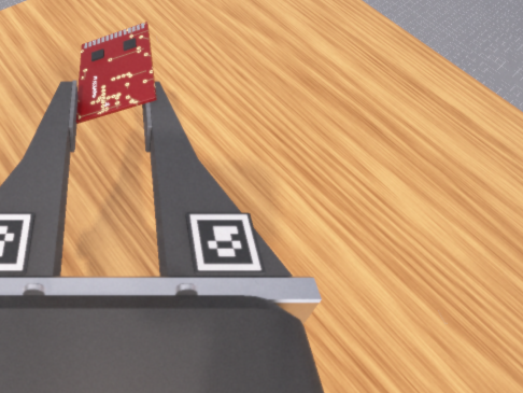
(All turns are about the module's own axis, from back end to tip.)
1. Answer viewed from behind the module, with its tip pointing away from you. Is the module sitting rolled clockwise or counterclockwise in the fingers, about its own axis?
Counterclockwise
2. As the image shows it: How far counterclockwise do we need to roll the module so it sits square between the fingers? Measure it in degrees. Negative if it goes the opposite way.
-23
